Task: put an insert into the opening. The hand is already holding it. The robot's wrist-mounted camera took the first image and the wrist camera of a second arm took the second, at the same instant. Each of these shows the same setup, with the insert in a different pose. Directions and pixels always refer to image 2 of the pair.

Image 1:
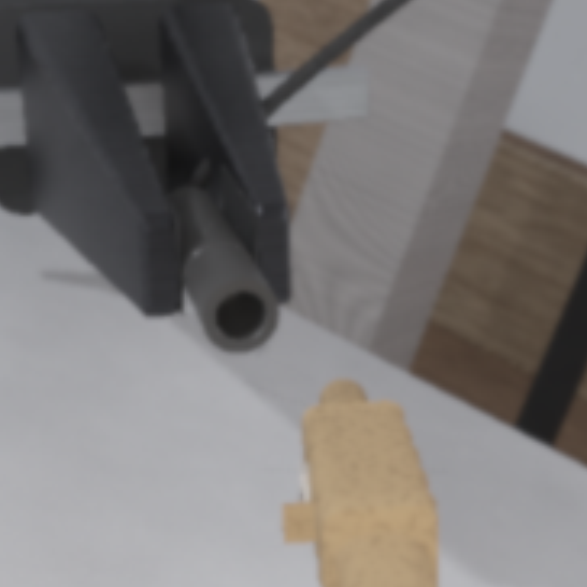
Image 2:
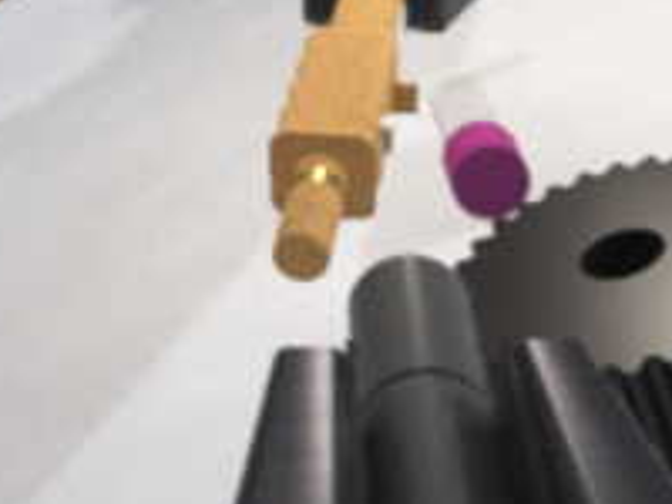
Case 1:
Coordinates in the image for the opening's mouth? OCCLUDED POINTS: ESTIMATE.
(408, 308)
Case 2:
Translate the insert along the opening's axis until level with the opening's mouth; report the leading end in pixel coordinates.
(301, 366)

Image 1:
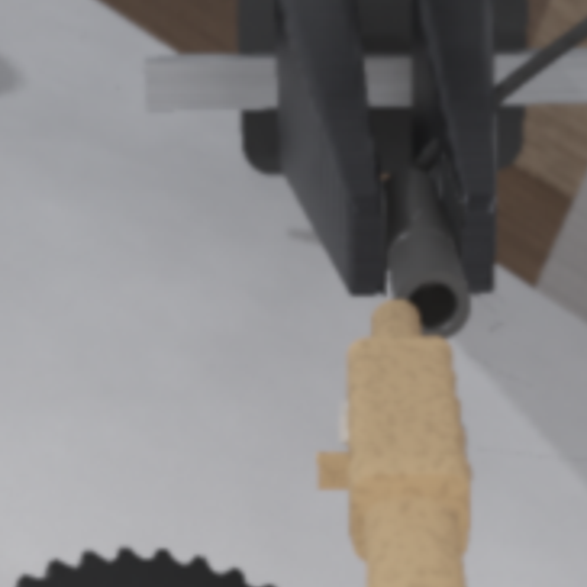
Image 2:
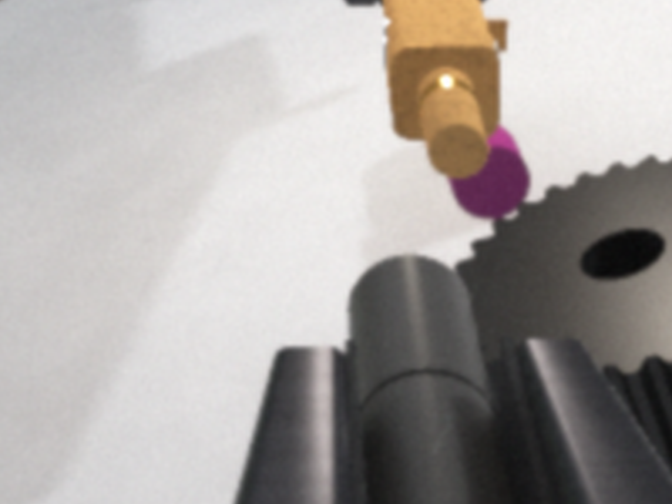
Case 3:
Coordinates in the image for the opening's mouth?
(408, 308)
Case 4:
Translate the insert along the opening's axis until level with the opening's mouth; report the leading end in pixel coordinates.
(481, 247)

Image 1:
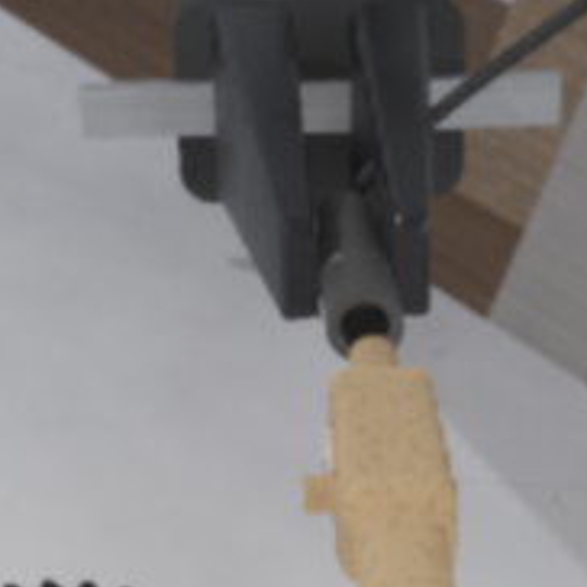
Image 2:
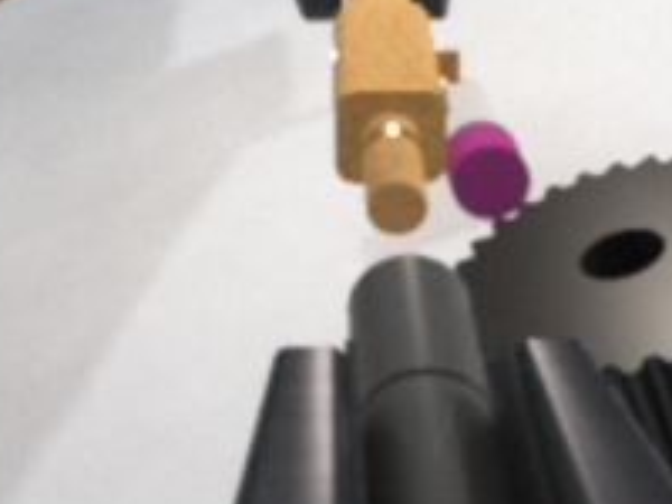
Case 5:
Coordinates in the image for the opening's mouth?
(408, 308)
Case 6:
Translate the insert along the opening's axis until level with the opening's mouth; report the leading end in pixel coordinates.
(408, 290)

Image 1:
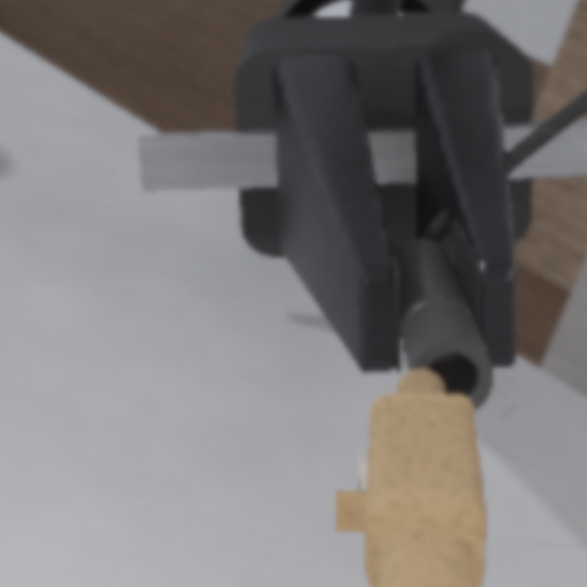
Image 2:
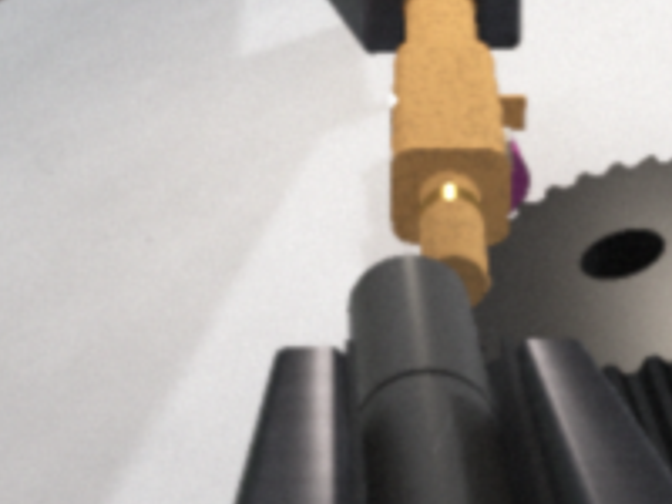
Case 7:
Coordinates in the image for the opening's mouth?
(408, 308)
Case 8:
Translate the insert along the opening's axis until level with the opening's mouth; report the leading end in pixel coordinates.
(459, 305)
